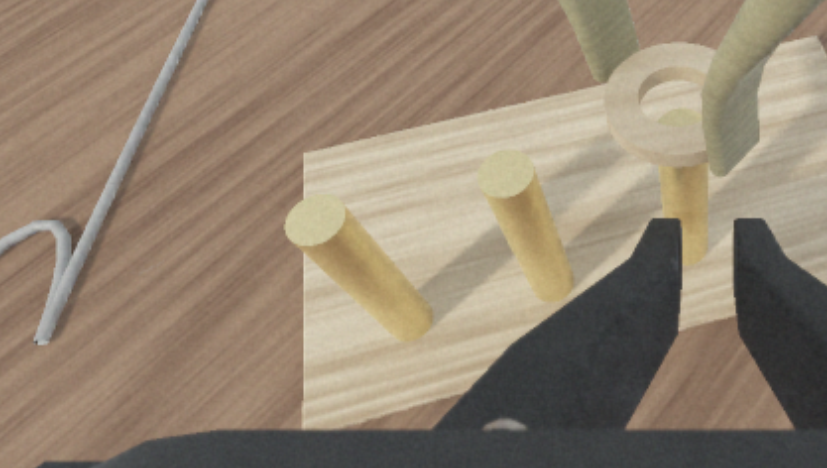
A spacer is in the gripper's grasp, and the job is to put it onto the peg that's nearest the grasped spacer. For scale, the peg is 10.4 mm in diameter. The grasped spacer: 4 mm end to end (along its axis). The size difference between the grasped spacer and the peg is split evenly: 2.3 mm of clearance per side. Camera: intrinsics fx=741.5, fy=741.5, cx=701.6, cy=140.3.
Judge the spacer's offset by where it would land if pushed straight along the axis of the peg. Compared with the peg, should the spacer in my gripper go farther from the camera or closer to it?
It should go closer to the camera.
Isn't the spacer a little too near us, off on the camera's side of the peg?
No
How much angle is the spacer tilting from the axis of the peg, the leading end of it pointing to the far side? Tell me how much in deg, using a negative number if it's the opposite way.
-4
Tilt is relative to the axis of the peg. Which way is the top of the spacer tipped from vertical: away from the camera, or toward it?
away
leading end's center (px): (678, 109)
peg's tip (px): (682, 130)
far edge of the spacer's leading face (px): (675, 57)
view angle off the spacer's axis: 40°
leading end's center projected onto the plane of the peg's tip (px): (678, 117)
